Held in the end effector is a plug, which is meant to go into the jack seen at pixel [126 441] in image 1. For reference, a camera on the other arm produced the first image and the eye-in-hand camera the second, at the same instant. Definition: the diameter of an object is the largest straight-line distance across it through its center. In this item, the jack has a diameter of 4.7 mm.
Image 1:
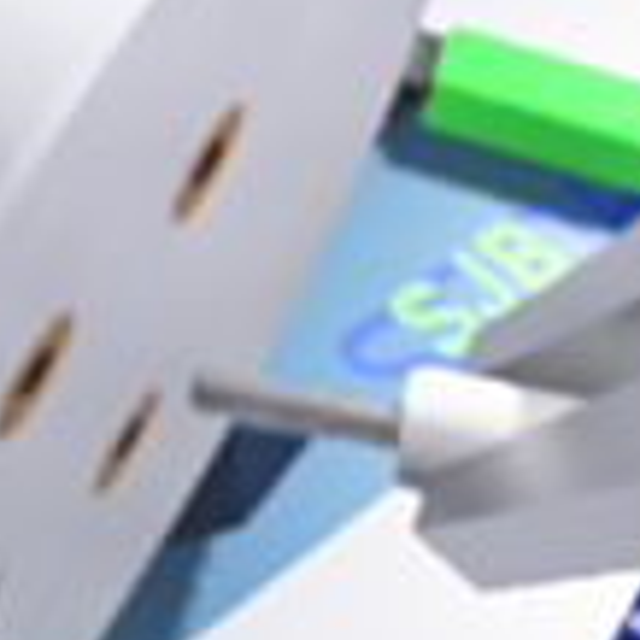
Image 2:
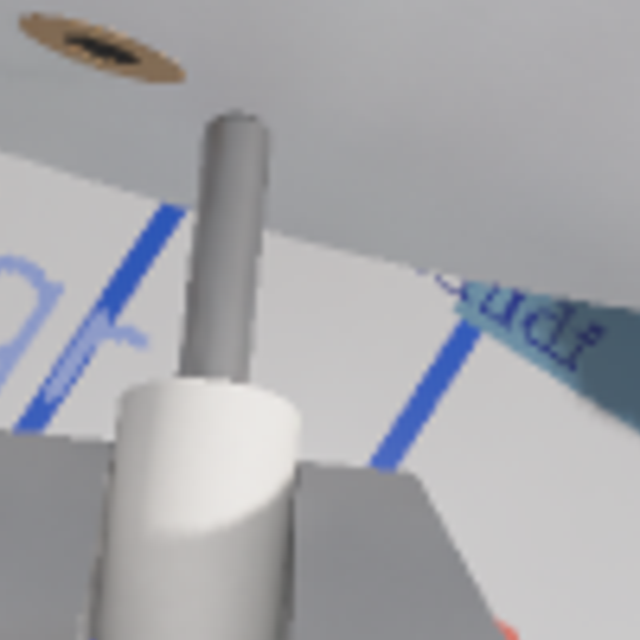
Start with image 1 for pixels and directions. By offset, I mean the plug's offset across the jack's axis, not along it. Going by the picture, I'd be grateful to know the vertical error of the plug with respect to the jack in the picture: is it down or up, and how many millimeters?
Up, 6.8 mm
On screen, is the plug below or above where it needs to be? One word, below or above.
above
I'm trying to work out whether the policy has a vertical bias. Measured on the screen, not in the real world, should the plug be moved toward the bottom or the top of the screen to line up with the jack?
Bottom
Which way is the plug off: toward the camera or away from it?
Away from the camera, 6.0 mm.
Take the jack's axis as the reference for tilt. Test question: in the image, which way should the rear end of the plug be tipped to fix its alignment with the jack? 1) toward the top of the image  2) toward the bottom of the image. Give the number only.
2
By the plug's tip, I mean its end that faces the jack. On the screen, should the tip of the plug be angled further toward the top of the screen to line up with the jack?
Yes
